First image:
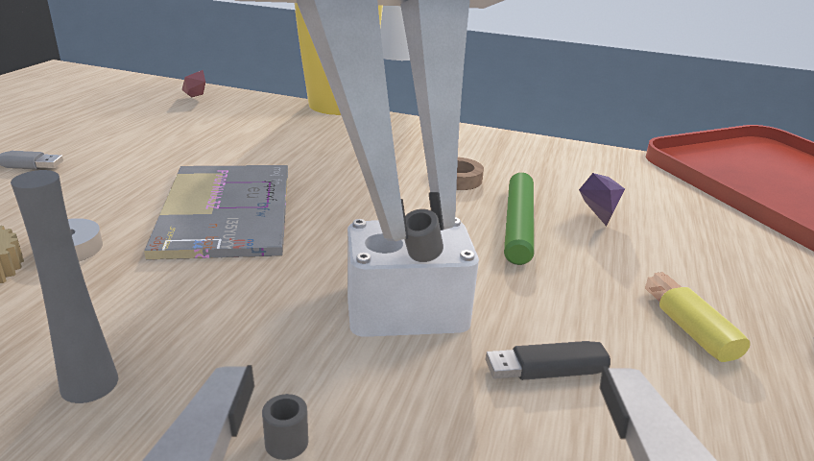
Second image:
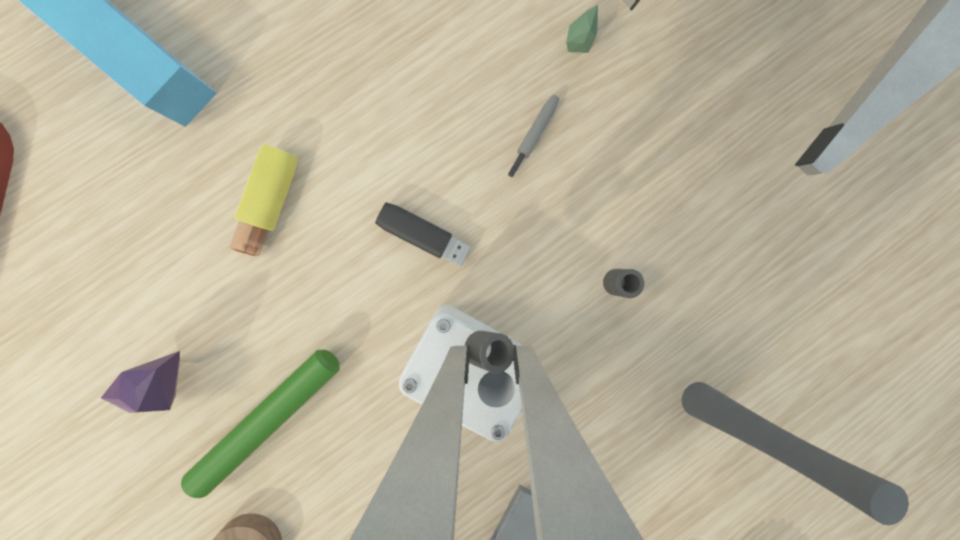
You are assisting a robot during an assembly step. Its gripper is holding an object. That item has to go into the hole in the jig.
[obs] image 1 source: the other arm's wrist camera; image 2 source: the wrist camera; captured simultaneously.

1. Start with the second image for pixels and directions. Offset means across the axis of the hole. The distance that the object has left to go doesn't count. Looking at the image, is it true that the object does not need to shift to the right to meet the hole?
No
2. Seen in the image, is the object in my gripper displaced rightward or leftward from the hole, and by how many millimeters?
Leftward, 1.3 mm
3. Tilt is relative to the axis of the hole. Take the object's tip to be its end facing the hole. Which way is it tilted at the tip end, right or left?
left
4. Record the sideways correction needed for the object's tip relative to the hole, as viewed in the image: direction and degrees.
Right, 21°
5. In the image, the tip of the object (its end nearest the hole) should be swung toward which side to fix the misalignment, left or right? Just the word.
right
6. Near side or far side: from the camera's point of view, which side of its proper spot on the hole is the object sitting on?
Near side
